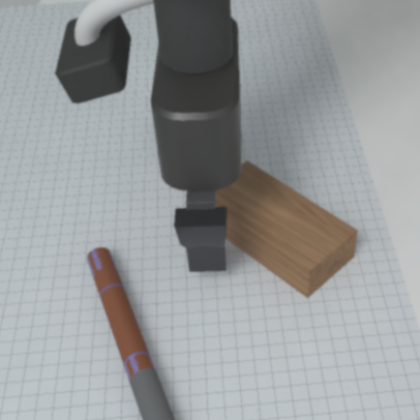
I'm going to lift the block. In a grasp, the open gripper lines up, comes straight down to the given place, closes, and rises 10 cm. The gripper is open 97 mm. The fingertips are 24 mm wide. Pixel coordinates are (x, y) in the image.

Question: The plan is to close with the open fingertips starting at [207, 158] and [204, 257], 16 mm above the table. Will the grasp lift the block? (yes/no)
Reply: no
